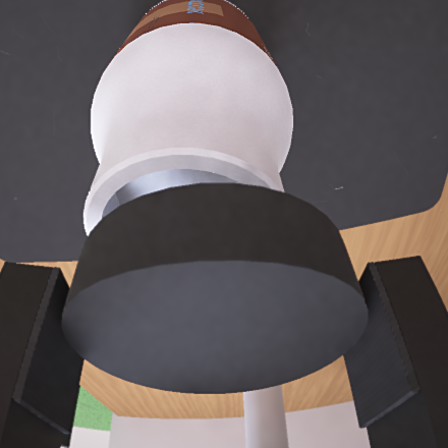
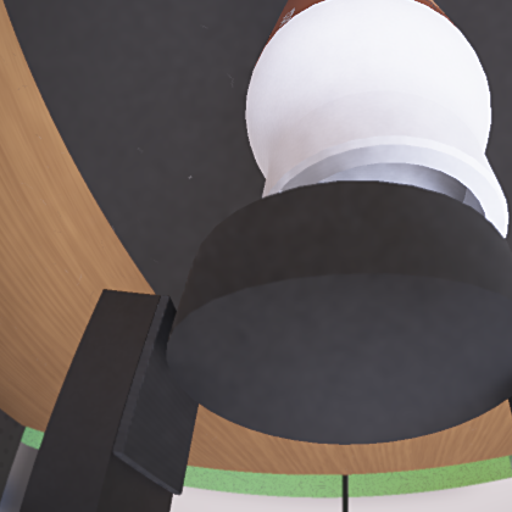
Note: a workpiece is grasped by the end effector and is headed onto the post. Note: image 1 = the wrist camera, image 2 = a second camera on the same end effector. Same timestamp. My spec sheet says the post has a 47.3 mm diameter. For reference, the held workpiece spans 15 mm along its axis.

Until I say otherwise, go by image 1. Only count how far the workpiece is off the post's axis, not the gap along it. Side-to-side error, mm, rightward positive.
6 mm

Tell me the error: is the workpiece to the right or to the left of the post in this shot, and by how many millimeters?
To the right, 6 millimeters

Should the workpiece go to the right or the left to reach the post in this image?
The left
